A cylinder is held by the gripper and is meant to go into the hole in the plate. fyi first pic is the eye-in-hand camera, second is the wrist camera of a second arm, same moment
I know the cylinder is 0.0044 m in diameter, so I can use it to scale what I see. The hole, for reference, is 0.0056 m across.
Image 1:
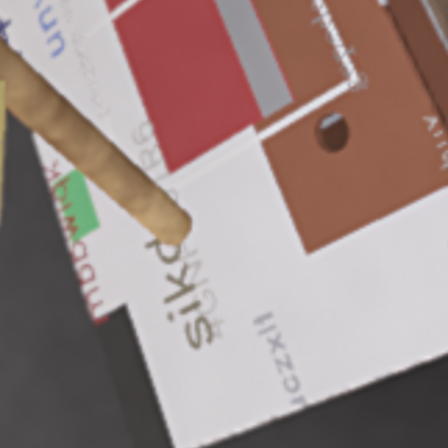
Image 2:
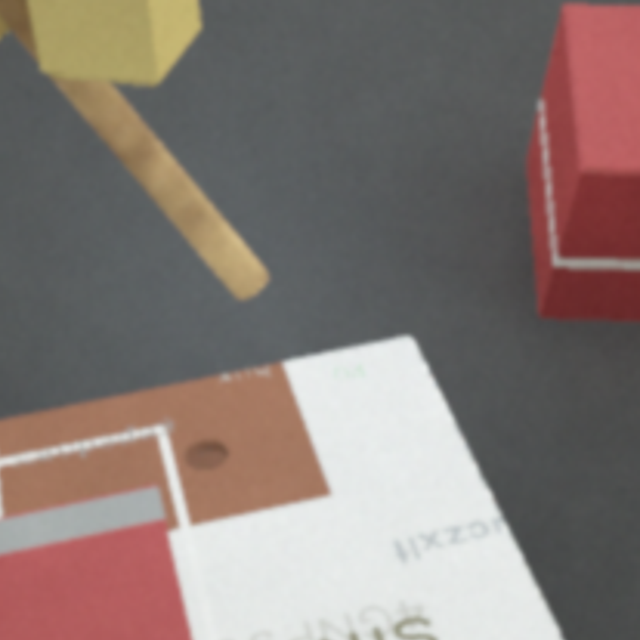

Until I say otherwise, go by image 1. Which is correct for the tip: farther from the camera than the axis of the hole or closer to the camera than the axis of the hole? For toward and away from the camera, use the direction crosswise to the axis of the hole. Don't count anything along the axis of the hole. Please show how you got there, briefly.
Image 1: tip at [177, 230], hole at [331, 132]
Image 2: tip at [254, 288], hole at [206, 455]
Let g be the gap along the axis, d the offset away from image 1's camera, and s the offset downward in image 1
s ≈ 9.0 mm
In image 1 it looks 18.4 mm out along the axis: 0.52 g + 0.85 d - 0.06 s = 18.4
In image 2 it looks 17.3 mm out along the axis: 0.74 g - 0.66 d - 0.14 s = 17.3
Solving: g = 29.1 mm, d = 4.5 mm
Final answer: farther
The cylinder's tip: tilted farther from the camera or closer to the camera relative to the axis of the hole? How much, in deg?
9 deg farther
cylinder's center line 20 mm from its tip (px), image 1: [74, 136]
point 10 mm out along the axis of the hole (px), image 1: [291, 136]
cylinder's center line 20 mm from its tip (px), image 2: [139, 150]
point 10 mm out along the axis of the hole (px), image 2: [197, 394]
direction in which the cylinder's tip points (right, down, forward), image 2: [0.60, 0.73, 0.32]
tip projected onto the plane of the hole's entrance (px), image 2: [275, 479]
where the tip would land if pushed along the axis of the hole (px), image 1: [314, 202]
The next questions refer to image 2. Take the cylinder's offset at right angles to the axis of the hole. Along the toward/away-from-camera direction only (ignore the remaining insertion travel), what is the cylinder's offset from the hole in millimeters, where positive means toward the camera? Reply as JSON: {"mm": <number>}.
{"mm": 6.0}
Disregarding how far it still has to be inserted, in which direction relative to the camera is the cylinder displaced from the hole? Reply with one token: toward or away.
toward
